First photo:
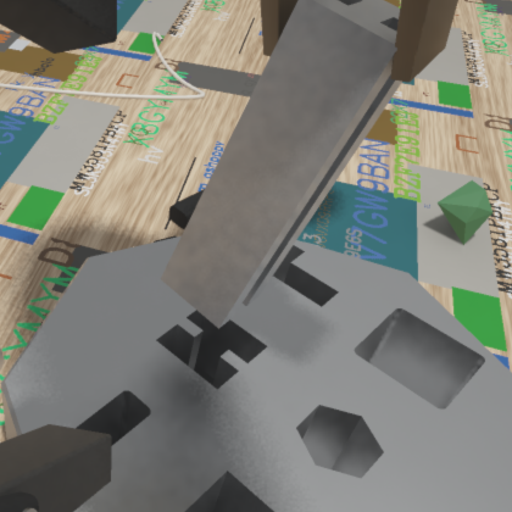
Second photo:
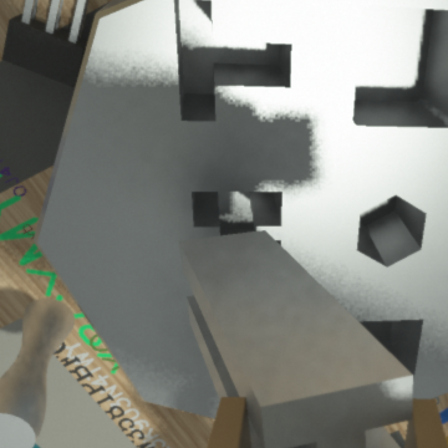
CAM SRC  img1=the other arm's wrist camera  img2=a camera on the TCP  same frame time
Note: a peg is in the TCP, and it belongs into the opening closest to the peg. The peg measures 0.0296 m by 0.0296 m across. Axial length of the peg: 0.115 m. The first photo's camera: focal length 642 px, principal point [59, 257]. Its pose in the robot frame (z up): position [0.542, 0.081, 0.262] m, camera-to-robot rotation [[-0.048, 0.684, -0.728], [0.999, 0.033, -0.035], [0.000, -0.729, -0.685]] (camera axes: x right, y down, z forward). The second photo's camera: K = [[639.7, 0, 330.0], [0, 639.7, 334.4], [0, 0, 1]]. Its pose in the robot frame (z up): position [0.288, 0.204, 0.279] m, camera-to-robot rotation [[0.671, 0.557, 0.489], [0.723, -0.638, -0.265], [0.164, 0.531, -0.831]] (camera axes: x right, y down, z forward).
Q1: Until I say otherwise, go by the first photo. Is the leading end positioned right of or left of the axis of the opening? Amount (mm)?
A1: Left, 5.8 mm
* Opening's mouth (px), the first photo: [211, 343]
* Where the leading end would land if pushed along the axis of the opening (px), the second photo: [224, 239]
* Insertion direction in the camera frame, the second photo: [-0.16, -0.53, 0.83]
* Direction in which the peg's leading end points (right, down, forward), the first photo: [-0.23, 0.69, 0.68]
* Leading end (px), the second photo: [227, 276]
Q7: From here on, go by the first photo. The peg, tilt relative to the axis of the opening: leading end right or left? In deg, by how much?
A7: Left, 13°
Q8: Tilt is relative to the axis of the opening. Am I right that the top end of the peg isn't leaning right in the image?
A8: No
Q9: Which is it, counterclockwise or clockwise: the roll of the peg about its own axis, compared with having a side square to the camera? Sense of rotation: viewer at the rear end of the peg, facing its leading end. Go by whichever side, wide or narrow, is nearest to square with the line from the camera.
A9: Clockwise
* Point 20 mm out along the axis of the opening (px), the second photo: [240, 255]
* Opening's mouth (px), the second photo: [238, 233]
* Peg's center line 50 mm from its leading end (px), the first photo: [266, 191]
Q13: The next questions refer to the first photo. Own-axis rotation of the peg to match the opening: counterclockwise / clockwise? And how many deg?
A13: Clockwise, 4°
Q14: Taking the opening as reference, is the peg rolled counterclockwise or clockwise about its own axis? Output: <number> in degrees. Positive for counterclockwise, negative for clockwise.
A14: 4
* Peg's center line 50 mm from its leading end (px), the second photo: [261, 330]
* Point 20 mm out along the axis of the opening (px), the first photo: [219, 312]
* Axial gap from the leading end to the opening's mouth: 31.8 mm
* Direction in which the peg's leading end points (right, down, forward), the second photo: [-0.33, -0.38, 0.86]
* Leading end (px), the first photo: [210, 287]
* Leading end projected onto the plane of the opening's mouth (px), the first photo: [198, 339]
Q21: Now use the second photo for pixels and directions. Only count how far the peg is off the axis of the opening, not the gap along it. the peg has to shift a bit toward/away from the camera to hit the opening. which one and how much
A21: toward, 2.2 mm
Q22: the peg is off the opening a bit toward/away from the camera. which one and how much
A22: away, 2.2 mm
